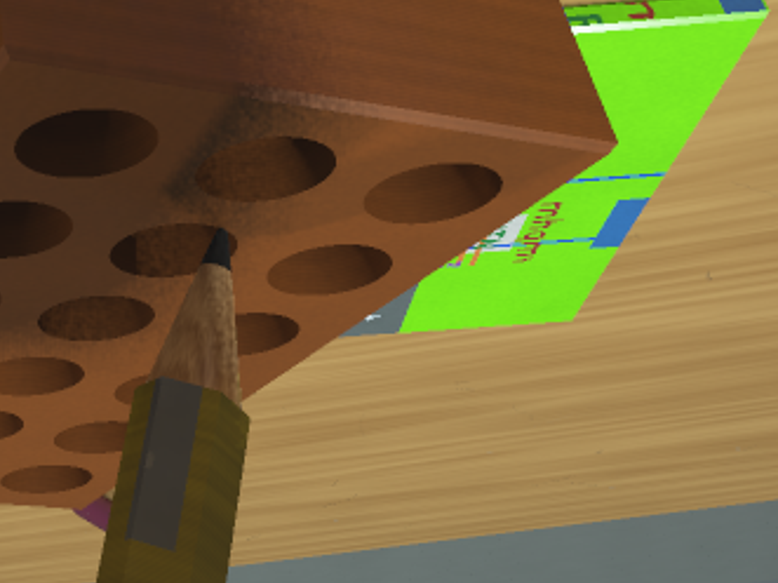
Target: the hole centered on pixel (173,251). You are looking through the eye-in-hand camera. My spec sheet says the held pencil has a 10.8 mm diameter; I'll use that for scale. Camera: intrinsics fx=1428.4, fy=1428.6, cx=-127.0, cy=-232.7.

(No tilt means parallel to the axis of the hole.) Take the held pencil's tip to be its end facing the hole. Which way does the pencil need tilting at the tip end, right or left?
Left

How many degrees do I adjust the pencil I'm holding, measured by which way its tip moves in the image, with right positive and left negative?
-20°

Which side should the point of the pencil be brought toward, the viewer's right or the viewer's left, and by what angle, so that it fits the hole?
The viewer's left, 20°

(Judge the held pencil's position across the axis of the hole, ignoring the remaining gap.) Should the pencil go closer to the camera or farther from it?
Farther

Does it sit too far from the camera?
No.

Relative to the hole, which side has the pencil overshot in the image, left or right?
Right

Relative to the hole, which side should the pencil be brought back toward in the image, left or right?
Left

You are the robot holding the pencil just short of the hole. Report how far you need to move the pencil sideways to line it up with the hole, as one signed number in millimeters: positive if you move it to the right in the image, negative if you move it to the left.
-5.3 mm
